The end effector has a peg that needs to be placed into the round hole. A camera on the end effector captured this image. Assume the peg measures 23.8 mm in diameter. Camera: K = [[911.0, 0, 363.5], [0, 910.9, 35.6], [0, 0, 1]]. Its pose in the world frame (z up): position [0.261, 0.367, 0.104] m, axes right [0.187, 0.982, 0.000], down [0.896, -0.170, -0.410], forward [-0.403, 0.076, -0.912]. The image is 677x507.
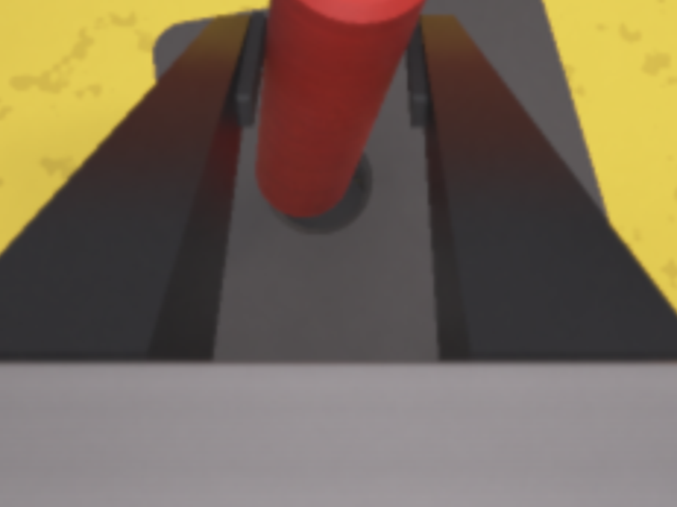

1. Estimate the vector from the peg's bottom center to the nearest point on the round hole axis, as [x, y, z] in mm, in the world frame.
[-2.2, 3.5, 0.0]
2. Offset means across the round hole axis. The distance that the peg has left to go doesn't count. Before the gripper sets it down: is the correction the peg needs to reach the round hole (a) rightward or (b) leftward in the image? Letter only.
a
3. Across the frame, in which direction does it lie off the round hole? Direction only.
left
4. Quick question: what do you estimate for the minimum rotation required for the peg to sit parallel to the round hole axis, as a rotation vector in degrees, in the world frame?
[8, 0, 0]
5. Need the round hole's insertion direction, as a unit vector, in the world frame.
[0.00, 0.00, -1.00]
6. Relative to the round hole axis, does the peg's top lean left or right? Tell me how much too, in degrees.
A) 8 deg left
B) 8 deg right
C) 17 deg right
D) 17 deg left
B
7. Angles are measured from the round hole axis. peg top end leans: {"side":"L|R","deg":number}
{"side":"R","deg":8}
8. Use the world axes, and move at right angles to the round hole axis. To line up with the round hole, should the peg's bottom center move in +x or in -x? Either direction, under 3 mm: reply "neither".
neither
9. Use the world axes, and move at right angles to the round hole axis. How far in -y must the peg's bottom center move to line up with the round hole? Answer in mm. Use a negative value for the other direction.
-4
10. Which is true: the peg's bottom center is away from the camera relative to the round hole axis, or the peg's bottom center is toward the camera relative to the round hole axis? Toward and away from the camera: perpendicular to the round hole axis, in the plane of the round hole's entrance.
toward
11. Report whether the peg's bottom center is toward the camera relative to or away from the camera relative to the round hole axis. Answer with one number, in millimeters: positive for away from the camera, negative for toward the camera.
-2
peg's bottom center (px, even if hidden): [302, 172]
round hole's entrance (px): [318, 180]
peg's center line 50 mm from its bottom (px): [320, 100]
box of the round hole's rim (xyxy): [270, 135, 365, 227]
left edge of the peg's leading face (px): [263, 178]
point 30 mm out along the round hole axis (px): [312, 147]
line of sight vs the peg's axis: 17 deg
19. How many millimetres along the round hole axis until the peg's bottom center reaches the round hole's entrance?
Unclear at this size: probably 0 to 25 mm. A closer look would help.
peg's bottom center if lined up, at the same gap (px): [315, 161]
